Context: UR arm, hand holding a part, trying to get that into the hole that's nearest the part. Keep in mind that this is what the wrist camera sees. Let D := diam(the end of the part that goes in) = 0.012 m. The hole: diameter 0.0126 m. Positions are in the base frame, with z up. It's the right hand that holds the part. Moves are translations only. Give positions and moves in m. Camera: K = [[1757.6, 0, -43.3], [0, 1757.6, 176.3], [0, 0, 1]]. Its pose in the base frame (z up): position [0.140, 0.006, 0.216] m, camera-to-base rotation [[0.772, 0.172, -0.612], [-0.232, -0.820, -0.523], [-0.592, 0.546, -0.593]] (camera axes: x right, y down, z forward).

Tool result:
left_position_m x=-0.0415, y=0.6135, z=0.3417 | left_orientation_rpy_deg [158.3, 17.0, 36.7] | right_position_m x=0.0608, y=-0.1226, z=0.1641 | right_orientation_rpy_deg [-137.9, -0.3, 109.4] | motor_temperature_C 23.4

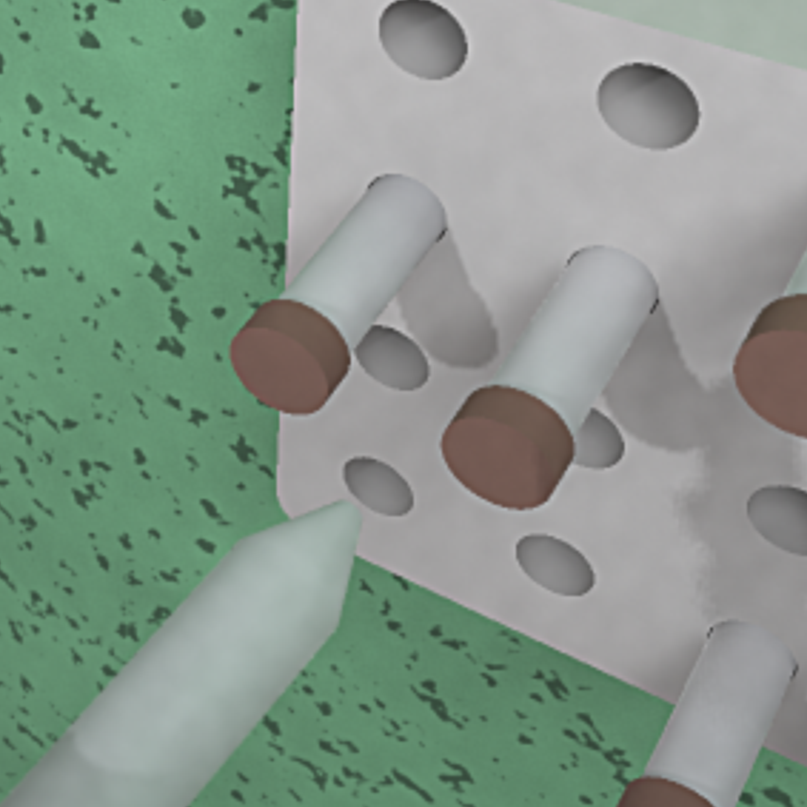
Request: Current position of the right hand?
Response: x=0.0608, y=-0.1226, z=0.1641
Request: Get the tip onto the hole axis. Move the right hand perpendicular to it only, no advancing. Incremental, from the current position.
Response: x=0.0011, y=-0.0011, z=0.0000
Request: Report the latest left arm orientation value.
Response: [158.3, 17.0, 36.7]
